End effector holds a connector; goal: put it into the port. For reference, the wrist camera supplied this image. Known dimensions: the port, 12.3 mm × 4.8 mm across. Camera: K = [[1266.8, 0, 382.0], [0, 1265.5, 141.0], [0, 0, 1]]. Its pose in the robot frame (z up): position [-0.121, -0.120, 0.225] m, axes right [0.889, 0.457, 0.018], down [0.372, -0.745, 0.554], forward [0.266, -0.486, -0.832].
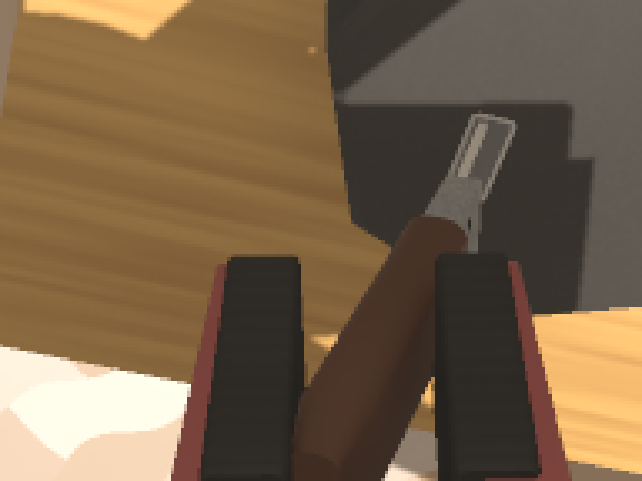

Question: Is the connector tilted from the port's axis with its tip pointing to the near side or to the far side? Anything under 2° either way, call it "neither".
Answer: far side
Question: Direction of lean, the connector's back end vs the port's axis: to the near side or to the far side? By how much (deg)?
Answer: near side, 10°
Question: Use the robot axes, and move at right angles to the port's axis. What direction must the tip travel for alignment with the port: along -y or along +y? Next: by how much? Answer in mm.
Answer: +y, 3.7 mm
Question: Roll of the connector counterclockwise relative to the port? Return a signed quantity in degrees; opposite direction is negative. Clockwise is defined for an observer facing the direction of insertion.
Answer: 17
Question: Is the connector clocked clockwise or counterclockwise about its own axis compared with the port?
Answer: counterclockwise
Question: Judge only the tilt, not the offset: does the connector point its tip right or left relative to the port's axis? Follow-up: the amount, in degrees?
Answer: right, 18°
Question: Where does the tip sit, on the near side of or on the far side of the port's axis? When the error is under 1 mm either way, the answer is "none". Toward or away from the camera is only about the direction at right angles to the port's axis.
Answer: far side
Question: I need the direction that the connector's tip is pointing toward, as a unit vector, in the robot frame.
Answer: [0.35, 0.04, -0.94]
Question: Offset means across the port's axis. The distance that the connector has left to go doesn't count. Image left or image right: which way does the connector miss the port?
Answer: Image left
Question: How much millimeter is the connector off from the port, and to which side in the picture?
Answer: 3.0 mm to the left
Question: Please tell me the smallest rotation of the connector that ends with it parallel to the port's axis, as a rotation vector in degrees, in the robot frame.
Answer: [-2, 20, 0]
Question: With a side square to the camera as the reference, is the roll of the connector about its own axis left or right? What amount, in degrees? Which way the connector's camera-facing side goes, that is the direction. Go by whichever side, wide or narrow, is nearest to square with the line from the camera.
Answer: left, 22°
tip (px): (462, 218)
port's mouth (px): (478, 158)
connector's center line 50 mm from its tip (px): (322, 476)
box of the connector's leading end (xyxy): [443, 173, 482, 262]
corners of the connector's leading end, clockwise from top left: (446, 173), (482, 179), (477, 262), (443, 256)
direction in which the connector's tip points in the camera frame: [0.31, -0.42, 0.85]
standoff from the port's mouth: 9.1 mm
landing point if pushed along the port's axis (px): (457, 176)
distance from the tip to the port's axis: 3.8 mm
